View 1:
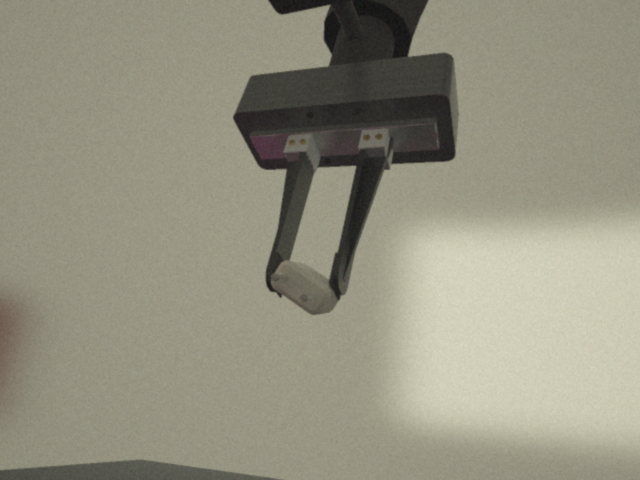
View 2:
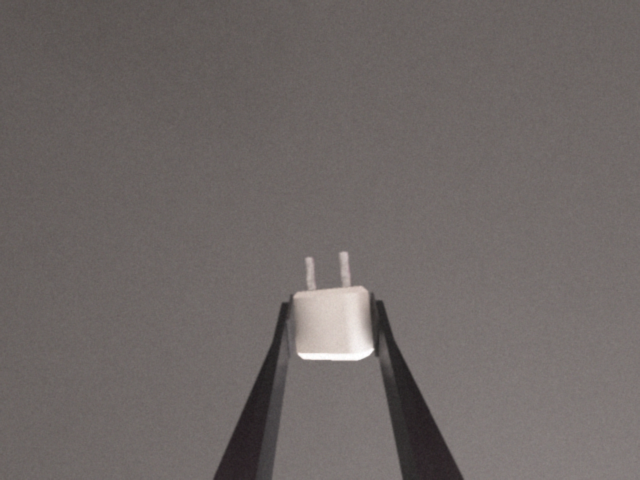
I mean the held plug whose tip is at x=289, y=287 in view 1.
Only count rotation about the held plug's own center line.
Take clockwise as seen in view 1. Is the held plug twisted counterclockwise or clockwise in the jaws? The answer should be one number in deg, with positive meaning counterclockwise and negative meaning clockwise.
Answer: -31

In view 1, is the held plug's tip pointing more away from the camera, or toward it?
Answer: Toward
